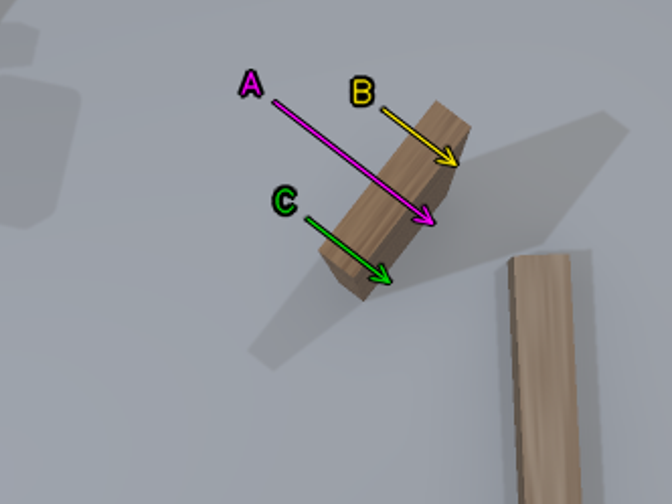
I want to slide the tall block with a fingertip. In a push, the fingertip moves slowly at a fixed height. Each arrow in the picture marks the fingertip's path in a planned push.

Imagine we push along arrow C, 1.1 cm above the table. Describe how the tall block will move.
It slides, and turns counterclockwise by about 40° (seen from above).
